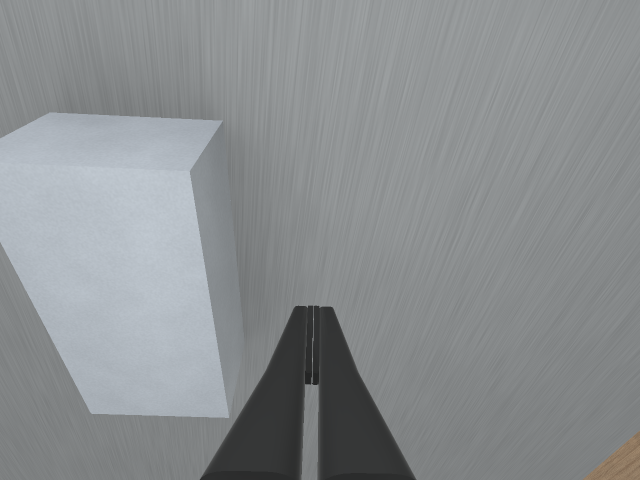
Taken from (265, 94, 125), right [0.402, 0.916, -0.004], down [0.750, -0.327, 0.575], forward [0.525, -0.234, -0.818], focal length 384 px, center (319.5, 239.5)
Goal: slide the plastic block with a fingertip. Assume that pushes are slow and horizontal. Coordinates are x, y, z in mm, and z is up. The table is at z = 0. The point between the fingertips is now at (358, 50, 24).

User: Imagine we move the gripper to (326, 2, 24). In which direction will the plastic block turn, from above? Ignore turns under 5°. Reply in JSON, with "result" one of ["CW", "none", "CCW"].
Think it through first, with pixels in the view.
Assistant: The push goes from (313, 311) to (153, 290).
In the view, it goes mostly left.
The center of mass is at (149, 282). Projected to the push's height, it's at (145, 291).
The push's line passes through the center of mass.
Pushing left, through the center of mass, slides it with almost no turn.
Answer: {"result": "none"}

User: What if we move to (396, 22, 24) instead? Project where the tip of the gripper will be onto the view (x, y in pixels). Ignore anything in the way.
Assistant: (289, 385)

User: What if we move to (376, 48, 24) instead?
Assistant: (327, 341)
